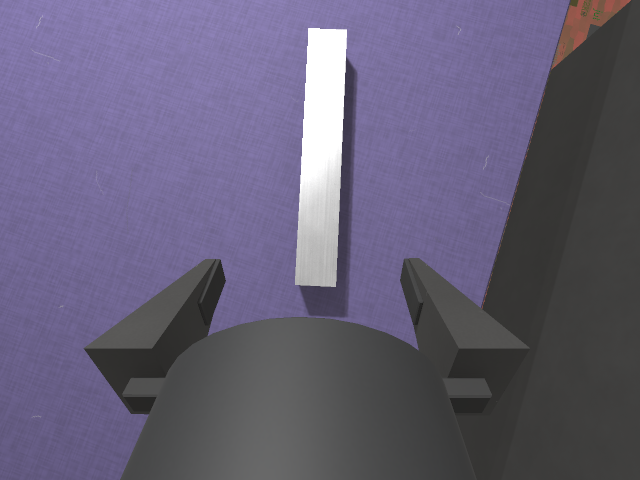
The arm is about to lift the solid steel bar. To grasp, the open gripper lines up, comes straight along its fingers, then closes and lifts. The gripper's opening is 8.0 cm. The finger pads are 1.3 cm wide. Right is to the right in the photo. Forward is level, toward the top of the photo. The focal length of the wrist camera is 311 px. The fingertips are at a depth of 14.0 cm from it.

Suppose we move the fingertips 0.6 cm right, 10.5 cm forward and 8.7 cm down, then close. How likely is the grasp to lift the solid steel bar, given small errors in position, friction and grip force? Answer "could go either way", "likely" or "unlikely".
could go either way

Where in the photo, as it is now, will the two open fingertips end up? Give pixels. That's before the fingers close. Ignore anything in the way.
(272, 129) and (378, 128)
